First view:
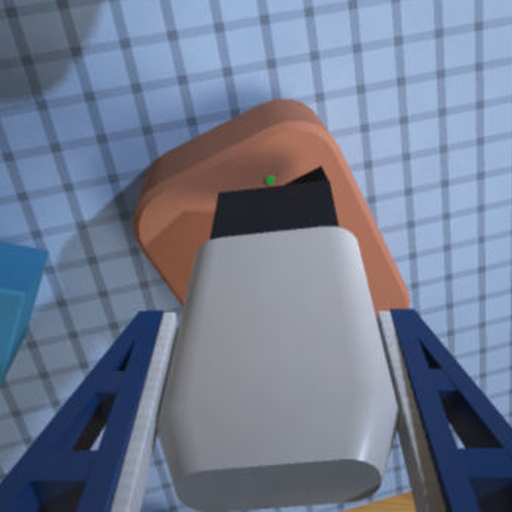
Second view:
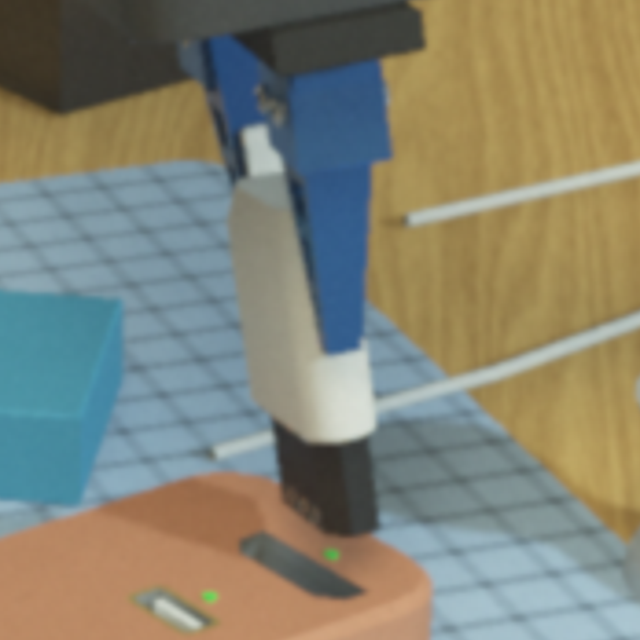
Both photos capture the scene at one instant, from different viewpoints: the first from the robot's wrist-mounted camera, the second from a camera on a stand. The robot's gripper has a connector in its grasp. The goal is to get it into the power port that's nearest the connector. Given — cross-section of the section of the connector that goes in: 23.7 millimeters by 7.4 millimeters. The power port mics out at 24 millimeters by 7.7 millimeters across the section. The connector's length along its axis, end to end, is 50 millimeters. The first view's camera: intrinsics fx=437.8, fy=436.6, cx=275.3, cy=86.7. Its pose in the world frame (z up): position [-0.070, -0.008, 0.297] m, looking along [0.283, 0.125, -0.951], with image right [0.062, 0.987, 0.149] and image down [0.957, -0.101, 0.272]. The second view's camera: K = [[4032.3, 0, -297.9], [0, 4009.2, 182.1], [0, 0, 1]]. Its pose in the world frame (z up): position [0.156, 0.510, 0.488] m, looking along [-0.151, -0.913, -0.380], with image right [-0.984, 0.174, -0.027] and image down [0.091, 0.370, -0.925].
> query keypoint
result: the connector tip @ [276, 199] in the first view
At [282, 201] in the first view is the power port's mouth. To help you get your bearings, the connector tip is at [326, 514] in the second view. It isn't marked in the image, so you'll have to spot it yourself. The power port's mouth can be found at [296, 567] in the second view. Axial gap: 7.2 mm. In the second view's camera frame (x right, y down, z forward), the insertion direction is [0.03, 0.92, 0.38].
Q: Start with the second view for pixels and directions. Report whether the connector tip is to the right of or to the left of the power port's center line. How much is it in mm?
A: 4.1 mm right
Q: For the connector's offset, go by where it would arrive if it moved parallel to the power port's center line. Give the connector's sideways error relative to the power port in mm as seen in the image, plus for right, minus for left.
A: +4.1 mm
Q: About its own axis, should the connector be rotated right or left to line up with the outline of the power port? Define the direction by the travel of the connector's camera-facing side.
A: Right
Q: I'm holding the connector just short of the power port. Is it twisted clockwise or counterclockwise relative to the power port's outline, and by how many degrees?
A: Clockwise, 18 degrees.
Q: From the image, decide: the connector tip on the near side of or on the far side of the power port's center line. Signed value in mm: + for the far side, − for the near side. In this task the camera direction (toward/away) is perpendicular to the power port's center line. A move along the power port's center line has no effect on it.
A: 3.8
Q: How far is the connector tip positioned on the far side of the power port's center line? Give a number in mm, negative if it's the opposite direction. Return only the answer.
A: 3.8
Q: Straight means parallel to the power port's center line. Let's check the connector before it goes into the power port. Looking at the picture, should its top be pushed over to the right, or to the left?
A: Right
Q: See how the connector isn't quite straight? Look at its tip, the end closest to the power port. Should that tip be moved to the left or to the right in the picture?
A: Left
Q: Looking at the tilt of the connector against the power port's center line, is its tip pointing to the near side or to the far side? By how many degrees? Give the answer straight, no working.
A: 6 degrees to the near side
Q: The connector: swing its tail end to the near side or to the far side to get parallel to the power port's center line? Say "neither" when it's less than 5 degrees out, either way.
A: Near side
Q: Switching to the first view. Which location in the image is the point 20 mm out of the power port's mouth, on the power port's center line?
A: [299, 256]
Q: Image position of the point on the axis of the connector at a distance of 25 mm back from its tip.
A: [276, 296]
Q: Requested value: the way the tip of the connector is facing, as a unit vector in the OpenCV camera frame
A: [0.00, -0.39, 0.92]
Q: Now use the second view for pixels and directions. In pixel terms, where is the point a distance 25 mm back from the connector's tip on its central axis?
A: [304, 355]
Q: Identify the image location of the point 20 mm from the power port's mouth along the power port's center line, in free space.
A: [300, 446]
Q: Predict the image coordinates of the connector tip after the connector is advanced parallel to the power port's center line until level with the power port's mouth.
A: [324, 557]
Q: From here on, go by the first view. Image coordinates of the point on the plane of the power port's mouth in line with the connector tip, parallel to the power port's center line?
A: [271, 183]
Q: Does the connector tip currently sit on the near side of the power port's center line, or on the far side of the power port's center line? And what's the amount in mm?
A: 5.5 mm to the near side
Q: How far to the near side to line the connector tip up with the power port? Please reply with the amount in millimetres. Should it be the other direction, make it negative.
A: -5.5
